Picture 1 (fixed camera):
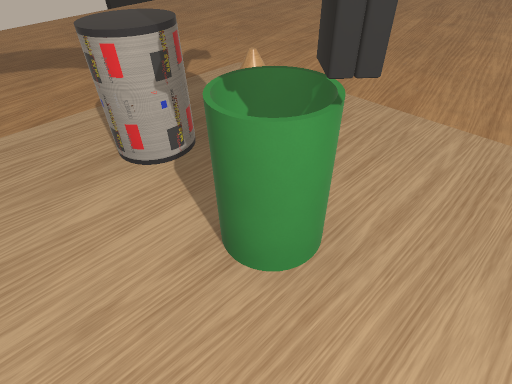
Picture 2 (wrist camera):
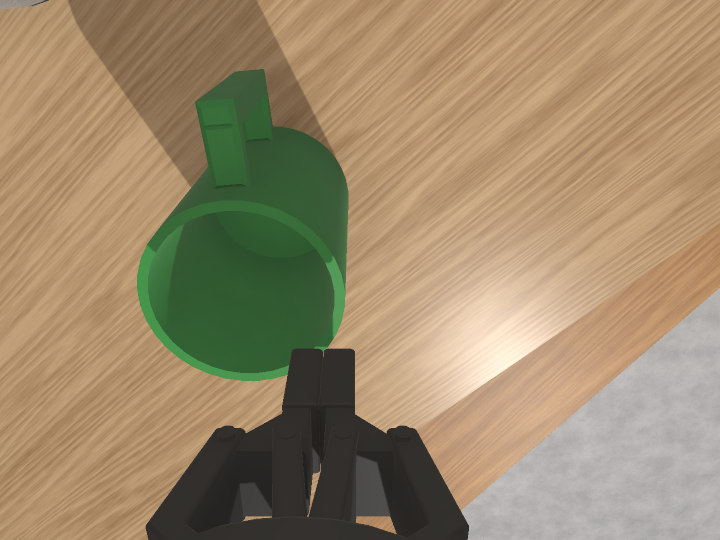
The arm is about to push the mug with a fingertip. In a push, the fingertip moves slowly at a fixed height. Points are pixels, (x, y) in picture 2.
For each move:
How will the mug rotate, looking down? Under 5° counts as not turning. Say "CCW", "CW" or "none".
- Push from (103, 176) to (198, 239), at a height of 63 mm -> CCW
